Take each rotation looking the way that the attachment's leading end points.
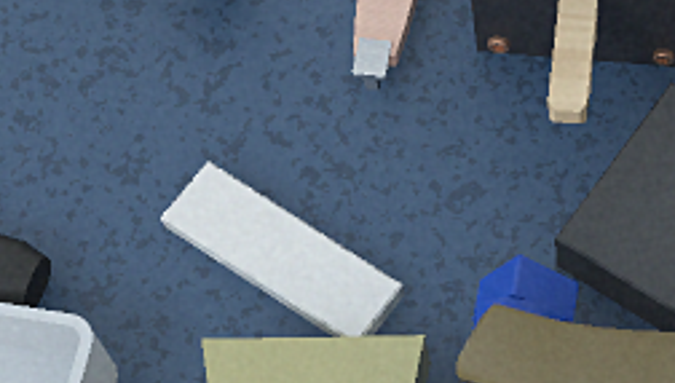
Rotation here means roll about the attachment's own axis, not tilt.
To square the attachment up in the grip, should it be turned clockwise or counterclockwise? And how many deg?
Clockwise, 28°
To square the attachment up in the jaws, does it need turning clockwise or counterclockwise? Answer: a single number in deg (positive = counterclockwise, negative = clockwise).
-28
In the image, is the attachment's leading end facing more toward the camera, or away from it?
Away
